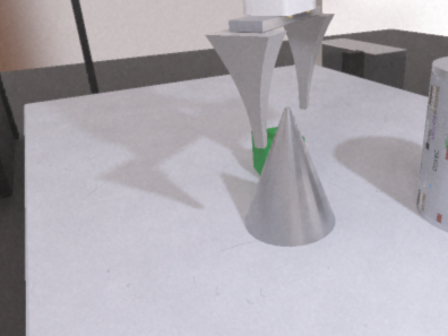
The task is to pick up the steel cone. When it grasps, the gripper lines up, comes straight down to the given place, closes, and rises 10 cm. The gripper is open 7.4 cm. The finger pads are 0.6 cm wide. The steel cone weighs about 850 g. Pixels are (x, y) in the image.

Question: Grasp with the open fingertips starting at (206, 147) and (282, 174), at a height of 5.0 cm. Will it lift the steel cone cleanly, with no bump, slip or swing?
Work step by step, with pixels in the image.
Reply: Way in: clear.
Between the pads: nothing. They close 0.5 cm to the side of it.
Answer: No.
